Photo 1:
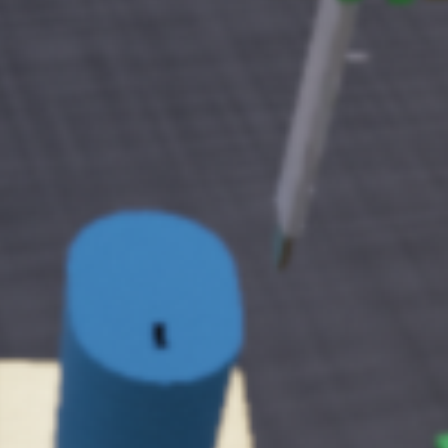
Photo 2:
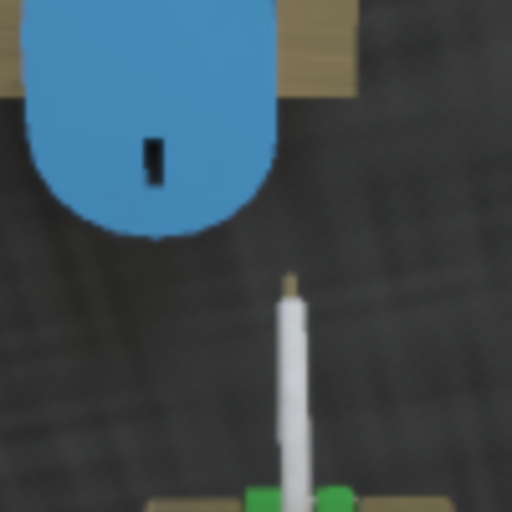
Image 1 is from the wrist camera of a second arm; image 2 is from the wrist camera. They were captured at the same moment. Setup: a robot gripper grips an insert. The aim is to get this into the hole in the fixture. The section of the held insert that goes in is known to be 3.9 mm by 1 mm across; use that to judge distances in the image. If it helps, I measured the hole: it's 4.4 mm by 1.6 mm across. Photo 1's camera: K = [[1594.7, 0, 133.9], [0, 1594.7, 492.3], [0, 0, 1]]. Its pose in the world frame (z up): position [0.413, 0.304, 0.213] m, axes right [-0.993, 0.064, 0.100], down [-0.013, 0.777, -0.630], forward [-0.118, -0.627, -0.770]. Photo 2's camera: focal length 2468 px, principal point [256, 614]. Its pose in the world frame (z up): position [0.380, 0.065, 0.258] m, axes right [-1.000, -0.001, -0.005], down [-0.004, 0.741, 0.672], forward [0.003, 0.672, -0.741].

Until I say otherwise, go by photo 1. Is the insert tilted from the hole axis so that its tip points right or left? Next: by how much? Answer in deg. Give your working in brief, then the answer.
Tip at [277, 266]
30 mm back along its center line: [332, 31]
If it were straight, that would be at [330, 32]
The difference has a component of 1.8 px right
At about 10.55 px/mm, that's 1.8 / 10.55 = 0.2 mm
Its rear end leans asin(0.2 / 30) = 0° that way
=> 0 degrees
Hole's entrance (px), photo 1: [159, 336]
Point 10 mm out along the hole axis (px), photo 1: [169, 273]
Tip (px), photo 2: [290, 282]
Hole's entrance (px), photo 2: [153, 162]
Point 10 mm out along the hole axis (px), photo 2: [149, 230]
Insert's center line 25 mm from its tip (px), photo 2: [295, 480]
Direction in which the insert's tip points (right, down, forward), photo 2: [0.00, -0.66, 0.75]
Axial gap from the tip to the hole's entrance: 13.6 mm
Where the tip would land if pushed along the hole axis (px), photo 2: [289, 188]
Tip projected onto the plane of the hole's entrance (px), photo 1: [257, 353]
